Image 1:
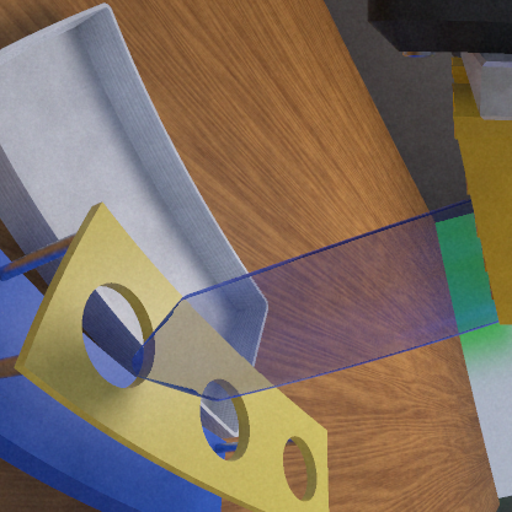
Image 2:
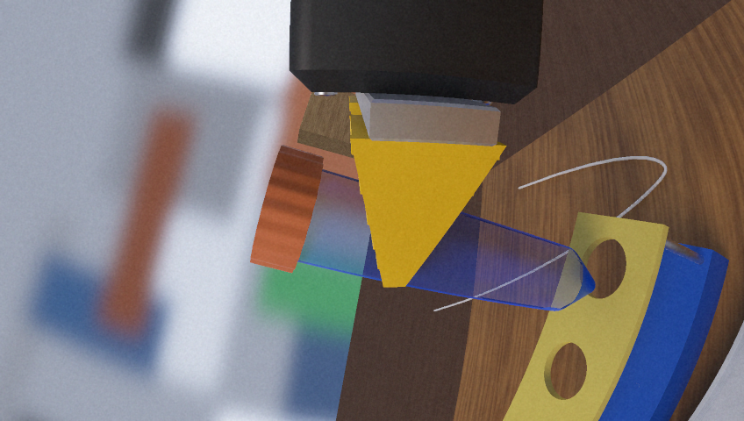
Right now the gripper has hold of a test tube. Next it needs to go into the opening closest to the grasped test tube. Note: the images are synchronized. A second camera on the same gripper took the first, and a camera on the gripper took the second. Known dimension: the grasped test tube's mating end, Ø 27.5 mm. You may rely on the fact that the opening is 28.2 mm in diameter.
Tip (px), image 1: (140, 365)
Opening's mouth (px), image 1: (120, 335)
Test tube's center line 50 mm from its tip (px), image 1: (290, 322)
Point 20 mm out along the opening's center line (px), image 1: (172, 323)
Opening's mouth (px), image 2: (601, 267)
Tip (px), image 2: (589, 285)
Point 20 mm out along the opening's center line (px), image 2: (574, 260)
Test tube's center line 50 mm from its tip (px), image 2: (514, 268)
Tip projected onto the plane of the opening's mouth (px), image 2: (590, 285)
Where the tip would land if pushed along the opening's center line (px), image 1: (139, 366)
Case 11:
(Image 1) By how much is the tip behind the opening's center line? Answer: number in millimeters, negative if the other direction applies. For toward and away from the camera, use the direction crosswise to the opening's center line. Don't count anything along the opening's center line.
4.7
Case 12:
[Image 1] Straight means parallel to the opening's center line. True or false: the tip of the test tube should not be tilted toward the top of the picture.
False
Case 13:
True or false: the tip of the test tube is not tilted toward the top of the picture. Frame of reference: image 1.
True
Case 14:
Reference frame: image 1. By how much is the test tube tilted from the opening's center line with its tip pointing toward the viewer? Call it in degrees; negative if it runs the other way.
2
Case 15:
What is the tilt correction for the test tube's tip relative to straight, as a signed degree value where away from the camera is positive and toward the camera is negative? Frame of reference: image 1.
+2°
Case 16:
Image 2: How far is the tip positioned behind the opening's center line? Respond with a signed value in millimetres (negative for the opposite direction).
4.4
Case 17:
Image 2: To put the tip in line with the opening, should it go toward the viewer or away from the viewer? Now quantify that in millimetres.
Toward, 4.4 mm
